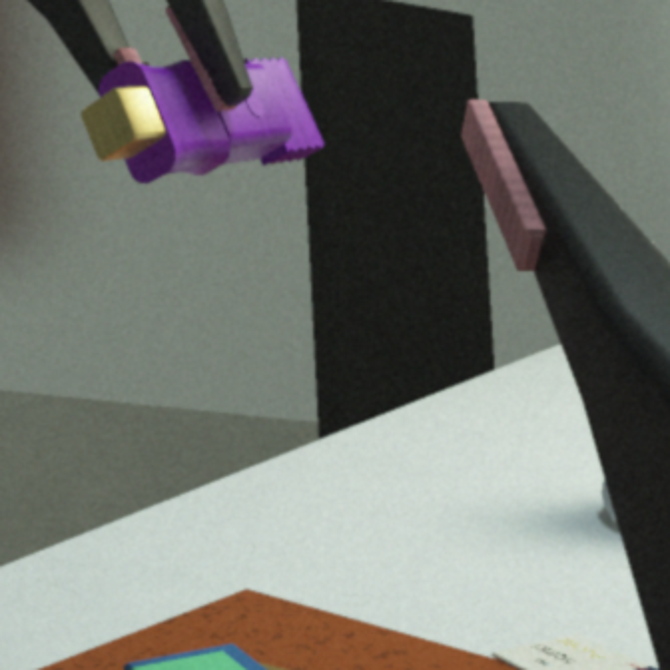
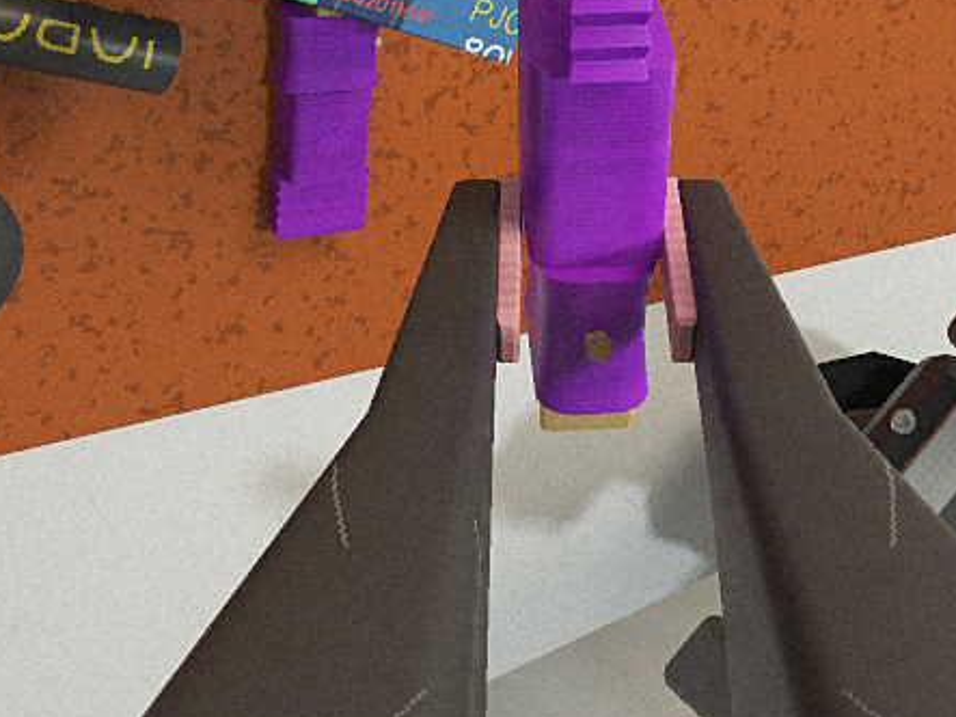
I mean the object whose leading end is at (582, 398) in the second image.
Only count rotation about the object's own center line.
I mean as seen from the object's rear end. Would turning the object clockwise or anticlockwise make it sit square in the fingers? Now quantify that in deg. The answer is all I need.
Clockwise, 5°
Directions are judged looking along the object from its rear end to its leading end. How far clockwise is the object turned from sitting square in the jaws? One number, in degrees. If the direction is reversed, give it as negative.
-5
